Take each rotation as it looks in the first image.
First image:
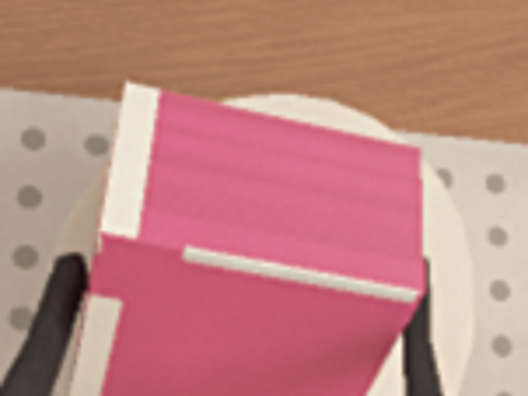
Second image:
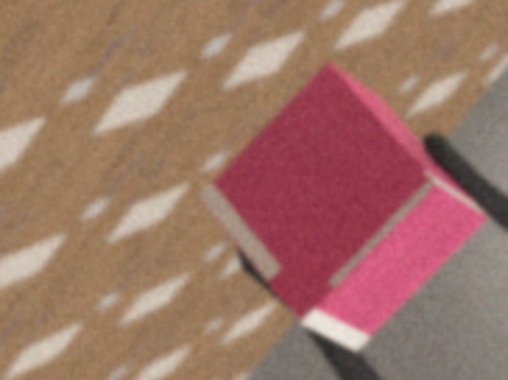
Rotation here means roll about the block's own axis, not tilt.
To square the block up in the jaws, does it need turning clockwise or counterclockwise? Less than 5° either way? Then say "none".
Counterclockwise
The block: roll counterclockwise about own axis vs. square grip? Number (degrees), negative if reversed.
-18
